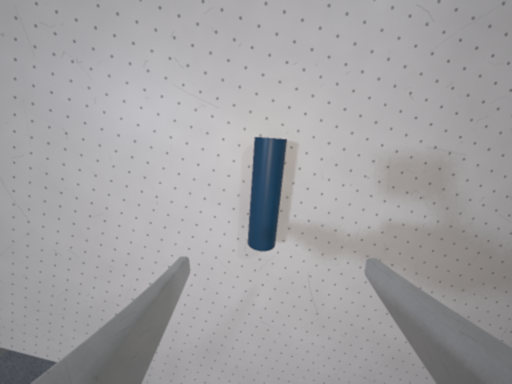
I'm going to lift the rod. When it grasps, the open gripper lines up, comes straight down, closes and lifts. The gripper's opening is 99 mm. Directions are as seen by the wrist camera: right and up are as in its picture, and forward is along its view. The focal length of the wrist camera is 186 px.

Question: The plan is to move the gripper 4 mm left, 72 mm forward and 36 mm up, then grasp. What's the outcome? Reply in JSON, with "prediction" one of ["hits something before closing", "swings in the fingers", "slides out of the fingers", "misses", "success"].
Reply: {"prediction": "success"}
